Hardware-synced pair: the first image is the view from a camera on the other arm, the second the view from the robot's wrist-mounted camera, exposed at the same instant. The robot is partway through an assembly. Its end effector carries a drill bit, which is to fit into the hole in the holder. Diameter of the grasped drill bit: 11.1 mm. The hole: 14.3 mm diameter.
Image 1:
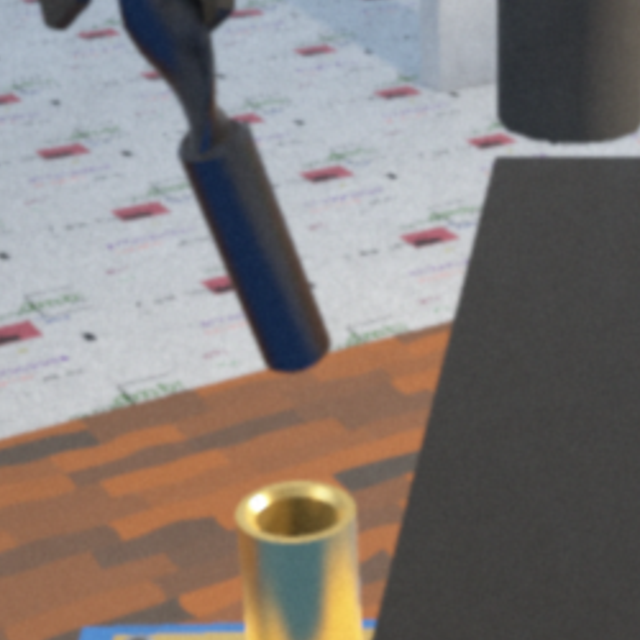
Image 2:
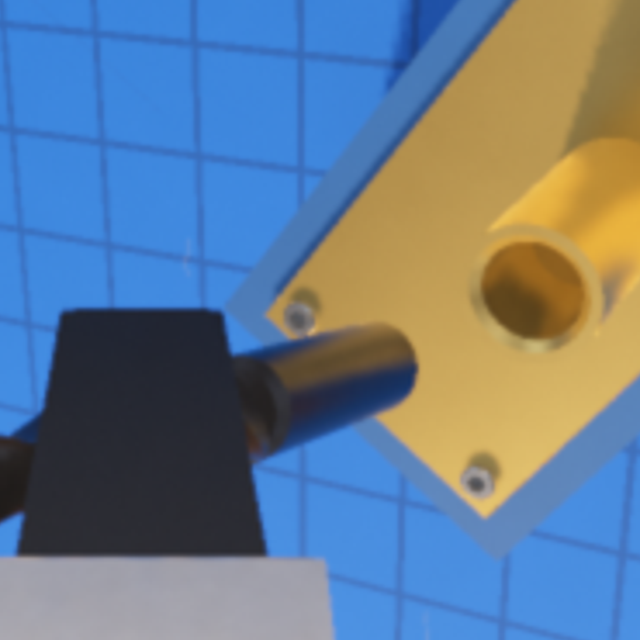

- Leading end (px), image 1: [299, 356]
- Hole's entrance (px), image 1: [296, 511]
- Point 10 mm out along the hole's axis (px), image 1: [292, 459]
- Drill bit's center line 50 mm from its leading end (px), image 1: [184, 68]
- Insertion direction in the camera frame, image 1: [-0.03, 0.86, 0.50]
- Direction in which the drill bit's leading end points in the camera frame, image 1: [0.21, 0.75, 0.63]
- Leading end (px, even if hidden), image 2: [376, 365]
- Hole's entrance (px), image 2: [528, 294]
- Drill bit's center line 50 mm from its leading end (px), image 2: [188, 426]
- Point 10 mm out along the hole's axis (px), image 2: [502, 322]
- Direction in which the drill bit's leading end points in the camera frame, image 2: [0.48, -0.13, 0.87]
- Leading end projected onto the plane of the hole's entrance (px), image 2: [474, 271]
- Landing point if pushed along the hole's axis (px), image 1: [310, 533]
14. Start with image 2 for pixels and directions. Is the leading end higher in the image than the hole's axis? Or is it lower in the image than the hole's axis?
Higher
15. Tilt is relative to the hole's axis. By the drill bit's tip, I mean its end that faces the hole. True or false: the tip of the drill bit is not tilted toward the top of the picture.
True
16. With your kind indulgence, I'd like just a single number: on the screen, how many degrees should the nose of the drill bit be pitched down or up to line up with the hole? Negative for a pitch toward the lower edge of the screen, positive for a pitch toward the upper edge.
+17.1°
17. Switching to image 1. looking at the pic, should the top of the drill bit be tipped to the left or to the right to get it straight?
right
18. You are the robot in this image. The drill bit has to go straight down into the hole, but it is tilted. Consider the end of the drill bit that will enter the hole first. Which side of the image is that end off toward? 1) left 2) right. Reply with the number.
2
